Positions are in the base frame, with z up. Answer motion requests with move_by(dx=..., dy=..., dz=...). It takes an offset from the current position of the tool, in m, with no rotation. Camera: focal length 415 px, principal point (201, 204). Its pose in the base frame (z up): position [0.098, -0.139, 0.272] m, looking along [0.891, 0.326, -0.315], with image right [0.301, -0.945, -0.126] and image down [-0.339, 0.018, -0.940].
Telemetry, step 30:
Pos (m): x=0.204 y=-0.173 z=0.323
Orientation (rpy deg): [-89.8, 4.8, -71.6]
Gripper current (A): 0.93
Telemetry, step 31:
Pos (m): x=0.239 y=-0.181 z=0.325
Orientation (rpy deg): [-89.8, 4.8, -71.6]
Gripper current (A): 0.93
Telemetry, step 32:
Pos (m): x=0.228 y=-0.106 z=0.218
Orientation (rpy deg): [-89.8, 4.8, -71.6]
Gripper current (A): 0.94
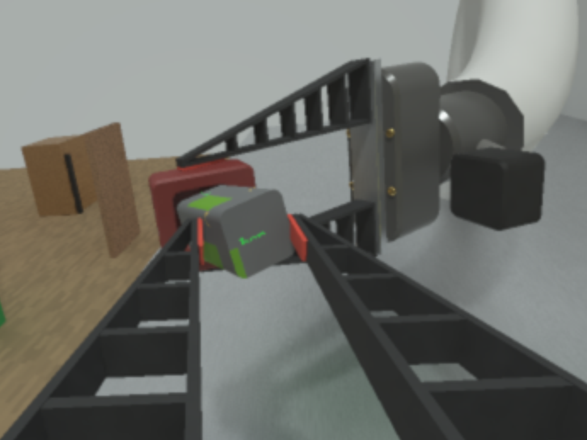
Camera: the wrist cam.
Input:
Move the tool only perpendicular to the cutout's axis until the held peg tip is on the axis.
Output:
move_by(dx=0.000, dy=0.000, dz=-0.002)
